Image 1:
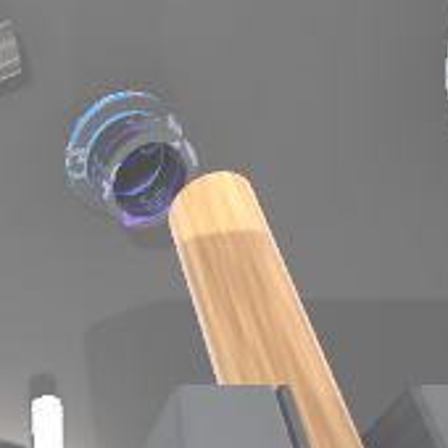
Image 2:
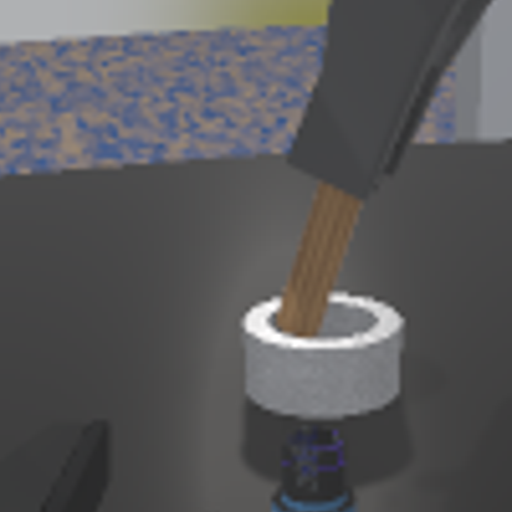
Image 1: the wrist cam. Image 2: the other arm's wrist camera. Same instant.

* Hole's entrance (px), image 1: (149, 180)
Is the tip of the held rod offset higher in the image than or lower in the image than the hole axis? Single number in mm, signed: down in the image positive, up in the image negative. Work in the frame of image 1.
-3
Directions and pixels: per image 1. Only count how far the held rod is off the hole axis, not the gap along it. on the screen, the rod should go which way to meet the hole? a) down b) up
a
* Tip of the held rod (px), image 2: (297, 326)
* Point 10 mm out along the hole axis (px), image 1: (171, 202)
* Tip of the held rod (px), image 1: (210, 208)
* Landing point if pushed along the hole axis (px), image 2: (298, 437)
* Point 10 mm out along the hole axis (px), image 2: (313, 390)
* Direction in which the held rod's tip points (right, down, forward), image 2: [-0.32, 0.82, 0.47]
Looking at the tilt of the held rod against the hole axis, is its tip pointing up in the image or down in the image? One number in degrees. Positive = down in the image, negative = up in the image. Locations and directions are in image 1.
-18
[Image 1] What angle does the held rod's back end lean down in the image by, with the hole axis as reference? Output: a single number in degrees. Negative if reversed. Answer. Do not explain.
18
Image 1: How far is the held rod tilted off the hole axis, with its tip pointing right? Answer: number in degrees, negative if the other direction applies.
1
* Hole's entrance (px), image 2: (313, 438)
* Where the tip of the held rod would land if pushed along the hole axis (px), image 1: (152, 157)
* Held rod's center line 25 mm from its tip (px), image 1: (271, 375)
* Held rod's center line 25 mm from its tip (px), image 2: (335, 207)
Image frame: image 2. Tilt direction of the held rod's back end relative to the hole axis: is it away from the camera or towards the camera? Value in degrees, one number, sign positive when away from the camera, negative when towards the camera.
-7
